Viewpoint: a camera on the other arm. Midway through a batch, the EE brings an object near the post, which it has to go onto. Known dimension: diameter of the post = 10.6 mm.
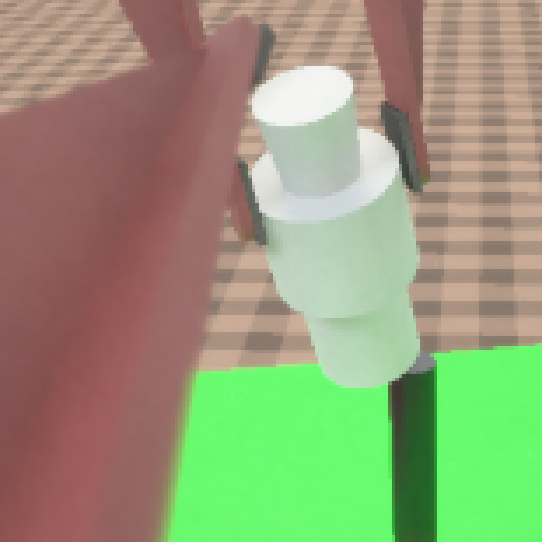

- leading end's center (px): [369, 351]
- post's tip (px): [411, 361]
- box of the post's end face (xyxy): [387, 349, 436, 373]
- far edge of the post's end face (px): [411, 349]
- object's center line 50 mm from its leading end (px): [319, 163]
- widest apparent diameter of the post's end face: 49 px
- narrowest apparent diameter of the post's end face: 24 px
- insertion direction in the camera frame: [0.03, 0.89, 0.46]
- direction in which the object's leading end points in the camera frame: [0.18, 0.71, 0.68]
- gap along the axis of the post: 4 mm
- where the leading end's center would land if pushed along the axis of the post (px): [369, 369]

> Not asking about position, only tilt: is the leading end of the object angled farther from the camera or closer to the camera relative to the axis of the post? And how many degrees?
farther, 16 degrees

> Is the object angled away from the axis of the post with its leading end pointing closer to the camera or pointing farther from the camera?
farther

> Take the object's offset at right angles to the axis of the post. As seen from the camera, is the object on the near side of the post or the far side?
near

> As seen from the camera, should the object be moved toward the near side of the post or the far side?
far

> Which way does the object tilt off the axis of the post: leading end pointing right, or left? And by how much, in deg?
right, 9 degrees
